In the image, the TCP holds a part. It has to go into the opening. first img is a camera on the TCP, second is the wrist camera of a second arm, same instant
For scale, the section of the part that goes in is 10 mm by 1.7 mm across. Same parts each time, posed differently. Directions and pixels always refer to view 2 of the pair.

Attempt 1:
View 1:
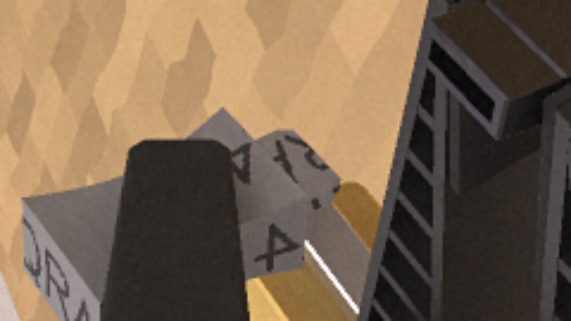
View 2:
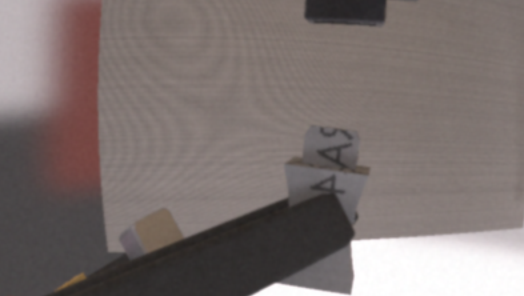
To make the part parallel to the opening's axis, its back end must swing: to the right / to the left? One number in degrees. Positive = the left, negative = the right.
-4
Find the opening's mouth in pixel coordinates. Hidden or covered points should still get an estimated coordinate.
(344, 23)
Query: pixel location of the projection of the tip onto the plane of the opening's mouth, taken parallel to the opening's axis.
(339, 21)
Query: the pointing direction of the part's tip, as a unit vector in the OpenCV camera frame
[0.13, -0.96, -0.23]
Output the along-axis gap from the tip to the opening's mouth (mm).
19.5

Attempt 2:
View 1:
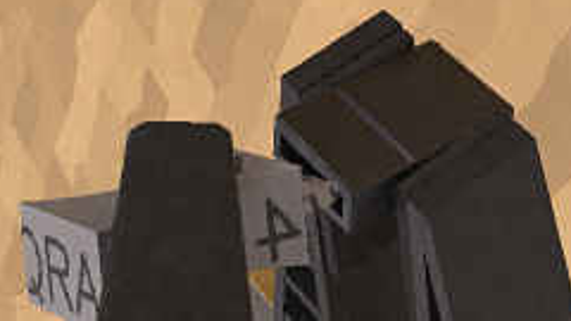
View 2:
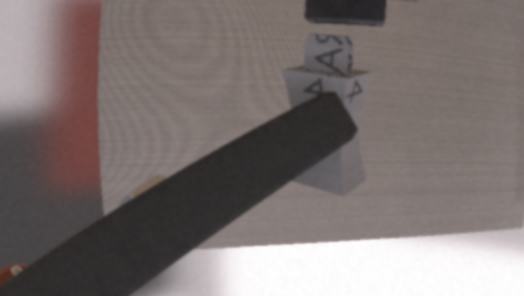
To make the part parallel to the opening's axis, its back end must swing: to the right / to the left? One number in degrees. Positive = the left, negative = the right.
1
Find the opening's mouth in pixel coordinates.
(344, 23)
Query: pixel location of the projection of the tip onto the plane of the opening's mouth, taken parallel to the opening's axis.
(329, 24)
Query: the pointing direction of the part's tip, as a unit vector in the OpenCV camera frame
[0.05, -0.90, -0.44]
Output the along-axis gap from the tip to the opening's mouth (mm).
2.1

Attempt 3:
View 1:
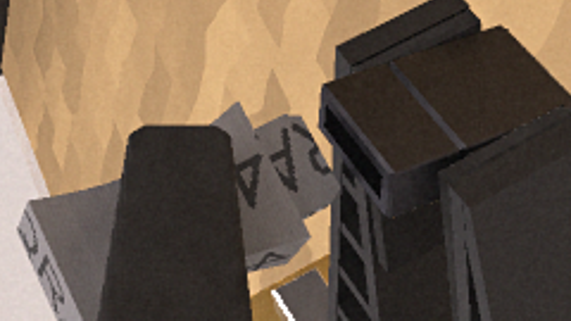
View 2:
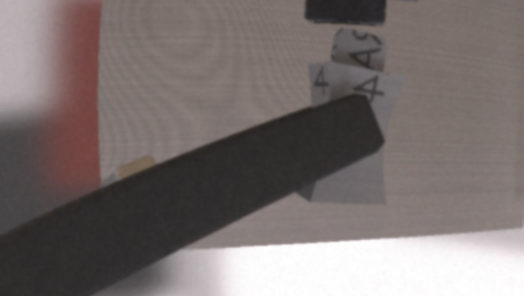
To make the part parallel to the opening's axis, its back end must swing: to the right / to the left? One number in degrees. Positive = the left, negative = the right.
-5
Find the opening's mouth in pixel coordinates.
(344, 23)
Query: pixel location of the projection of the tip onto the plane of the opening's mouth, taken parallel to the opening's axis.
(363, 22)
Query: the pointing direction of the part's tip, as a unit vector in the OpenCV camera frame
[0.15, -0.97, -0.18]
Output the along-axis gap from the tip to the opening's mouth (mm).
1.9

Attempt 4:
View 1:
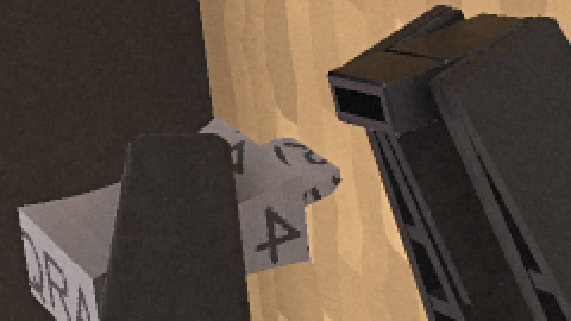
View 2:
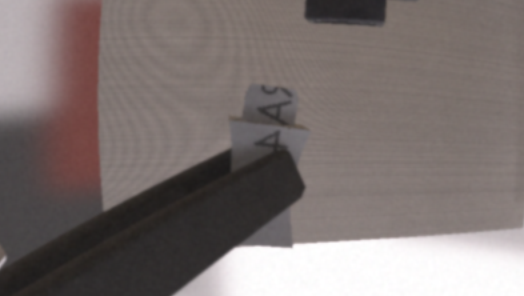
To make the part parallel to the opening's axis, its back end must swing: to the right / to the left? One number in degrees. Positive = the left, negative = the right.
-7
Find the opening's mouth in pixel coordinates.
(344, 23)
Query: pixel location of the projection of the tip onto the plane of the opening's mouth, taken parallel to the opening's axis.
(277, 21)
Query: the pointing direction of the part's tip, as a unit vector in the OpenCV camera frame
[0.17, -0.96, -0.23]
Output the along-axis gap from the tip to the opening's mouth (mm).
12.4
